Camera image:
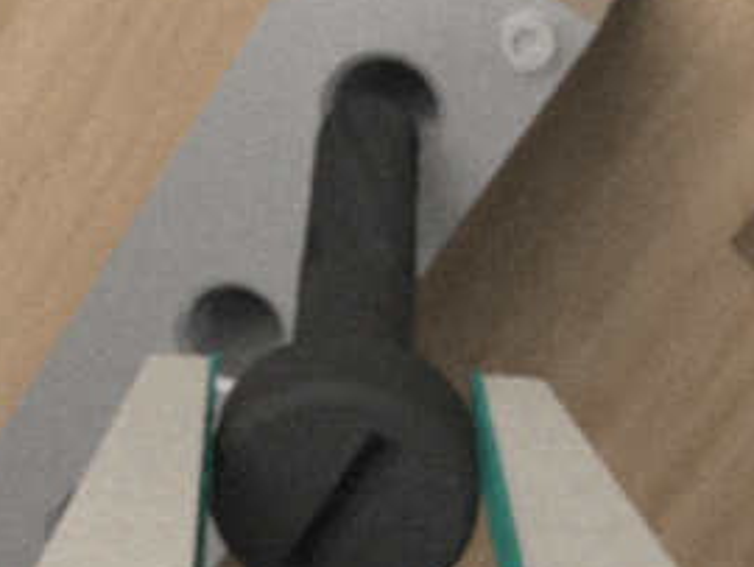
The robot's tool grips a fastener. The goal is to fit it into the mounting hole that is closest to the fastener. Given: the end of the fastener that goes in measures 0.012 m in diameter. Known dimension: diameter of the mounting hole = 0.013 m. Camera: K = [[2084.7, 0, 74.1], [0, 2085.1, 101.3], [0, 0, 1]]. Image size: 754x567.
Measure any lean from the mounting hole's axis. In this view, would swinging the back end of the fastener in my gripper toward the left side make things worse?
No
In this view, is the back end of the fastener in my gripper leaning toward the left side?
No
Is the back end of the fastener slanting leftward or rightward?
It slants rightward.
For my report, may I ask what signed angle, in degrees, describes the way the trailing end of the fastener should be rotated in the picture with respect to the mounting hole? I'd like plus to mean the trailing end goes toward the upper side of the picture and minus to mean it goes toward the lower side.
+7°
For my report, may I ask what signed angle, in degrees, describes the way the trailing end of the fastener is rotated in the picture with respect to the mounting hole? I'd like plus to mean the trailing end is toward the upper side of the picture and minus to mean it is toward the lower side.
-7°
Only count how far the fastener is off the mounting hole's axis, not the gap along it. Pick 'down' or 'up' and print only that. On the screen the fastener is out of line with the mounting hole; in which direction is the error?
down
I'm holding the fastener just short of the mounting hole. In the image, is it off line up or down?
down
